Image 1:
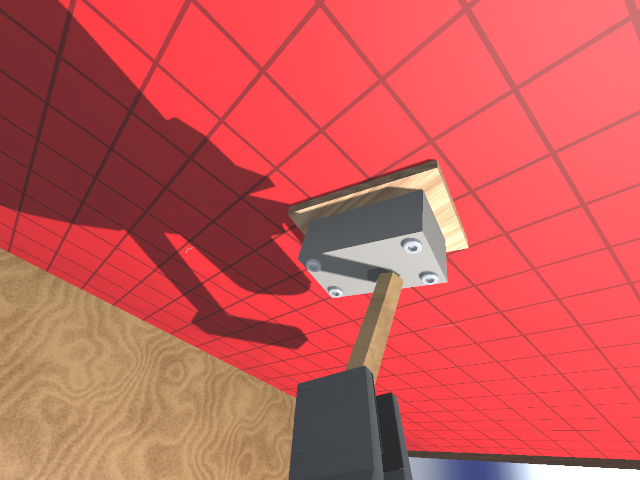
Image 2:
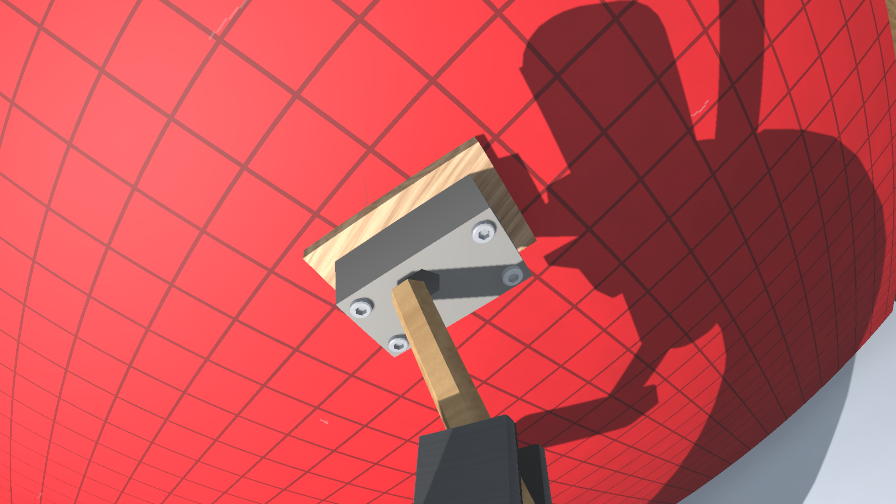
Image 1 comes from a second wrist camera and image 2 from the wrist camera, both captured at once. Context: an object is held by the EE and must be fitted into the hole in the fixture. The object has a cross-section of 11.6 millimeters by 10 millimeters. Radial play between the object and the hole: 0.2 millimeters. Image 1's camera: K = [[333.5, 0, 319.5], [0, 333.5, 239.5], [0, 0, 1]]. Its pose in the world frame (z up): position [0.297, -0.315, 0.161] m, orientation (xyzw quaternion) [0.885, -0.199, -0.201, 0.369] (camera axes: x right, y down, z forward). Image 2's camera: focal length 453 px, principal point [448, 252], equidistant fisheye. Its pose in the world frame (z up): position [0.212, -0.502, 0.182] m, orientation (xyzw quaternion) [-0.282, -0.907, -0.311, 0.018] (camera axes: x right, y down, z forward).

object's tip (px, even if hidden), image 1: [390, 280]
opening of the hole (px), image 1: [379, 276]
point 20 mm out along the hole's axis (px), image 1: [374, 317]
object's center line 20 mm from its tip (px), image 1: [379, 316]
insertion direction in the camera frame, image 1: [0.21, -0.73, 0.65]
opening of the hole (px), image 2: [422, 284]
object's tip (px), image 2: [407, 291]
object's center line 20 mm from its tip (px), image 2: [430, 341]
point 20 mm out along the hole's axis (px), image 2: [434, 329]
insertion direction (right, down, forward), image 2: [-0.21, -0.55, 0.81]
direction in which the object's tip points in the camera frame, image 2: [-0.37, -0.65, 0.67]
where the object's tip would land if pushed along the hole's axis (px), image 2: [406, 287]
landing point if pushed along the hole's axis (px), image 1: [391, 277]
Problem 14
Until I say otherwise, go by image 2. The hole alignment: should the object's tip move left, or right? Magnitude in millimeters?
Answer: 4.9 mm right
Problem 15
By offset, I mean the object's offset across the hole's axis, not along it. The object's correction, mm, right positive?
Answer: 4.9 mm
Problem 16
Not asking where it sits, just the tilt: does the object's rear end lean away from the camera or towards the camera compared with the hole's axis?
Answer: away
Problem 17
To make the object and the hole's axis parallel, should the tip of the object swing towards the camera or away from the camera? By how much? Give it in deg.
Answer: 10.4° away
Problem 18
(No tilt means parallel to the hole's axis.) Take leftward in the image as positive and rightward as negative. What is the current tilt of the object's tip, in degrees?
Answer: 8.3°
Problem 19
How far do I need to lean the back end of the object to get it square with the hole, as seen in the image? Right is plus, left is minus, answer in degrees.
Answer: -8.3°
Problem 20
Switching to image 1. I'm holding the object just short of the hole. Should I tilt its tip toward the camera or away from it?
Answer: Toward the camera.
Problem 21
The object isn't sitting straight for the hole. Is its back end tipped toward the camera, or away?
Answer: Toward
